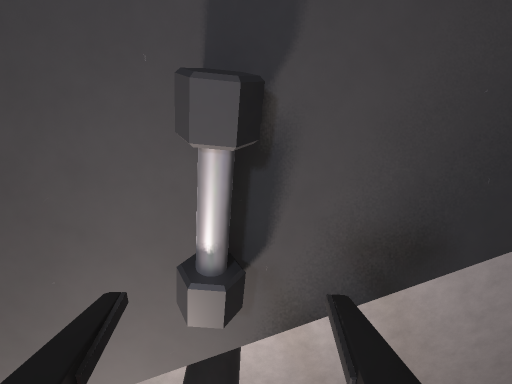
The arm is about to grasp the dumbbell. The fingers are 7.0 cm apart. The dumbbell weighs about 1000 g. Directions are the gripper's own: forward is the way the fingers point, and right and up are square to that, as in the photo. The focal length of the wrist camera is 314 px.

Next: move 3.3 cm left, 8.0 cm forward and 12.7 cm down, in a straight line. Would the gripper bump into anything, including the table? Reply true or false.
false

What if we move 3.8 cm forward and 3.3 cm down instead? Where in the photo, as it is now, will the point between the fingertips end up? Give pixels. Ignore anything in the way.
[235, 296]
